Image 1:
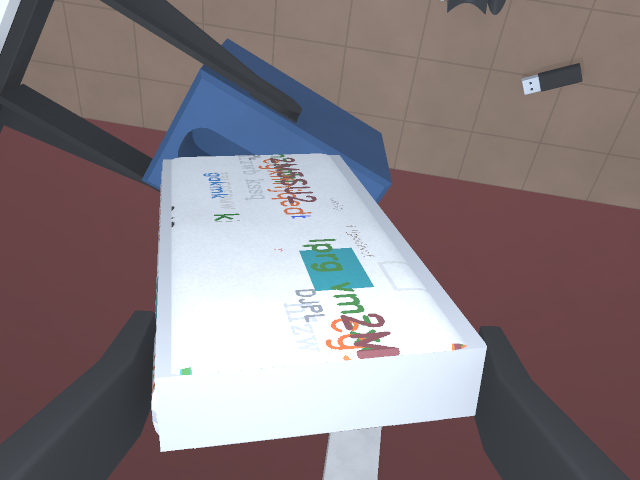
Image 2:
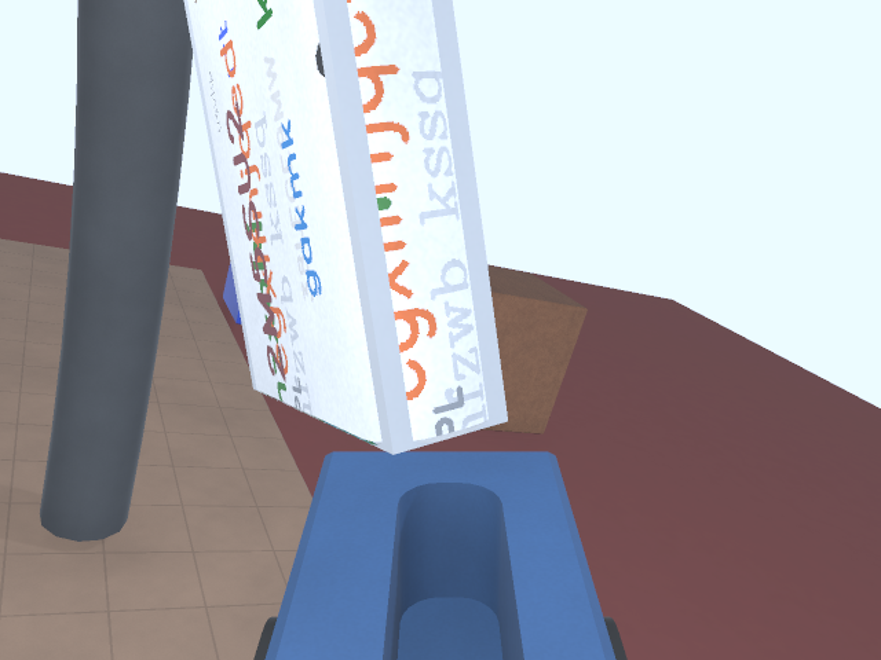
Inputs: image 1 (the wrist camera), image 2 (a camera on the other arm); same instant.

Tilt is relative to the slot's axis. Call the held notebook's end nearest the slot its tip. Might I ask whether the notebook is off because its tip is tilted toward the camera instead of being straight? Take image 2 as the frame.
Yes
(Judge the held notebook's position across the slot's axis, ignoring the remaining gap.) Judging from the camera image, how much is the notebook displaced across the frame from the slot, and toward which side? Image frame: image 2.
15.4 mm toward the left
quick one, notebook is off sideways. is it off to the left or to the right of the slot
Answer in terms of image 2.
to the left
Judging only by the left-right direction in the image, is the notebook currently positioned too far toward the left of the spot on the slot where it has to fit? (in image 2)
Yes
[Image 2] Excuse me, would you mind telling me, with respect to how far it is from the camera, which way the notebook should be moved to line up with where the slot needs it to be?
Farther from the camera
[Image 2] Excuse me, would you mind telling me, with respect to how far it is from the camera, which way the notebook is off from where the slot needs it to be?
Too near the camera
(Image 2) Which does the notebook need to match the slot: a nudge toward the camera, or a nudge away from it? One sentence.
It needs a nudge away from the camera.
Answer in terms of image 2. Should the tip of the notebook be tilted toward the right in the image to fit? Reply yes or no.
no
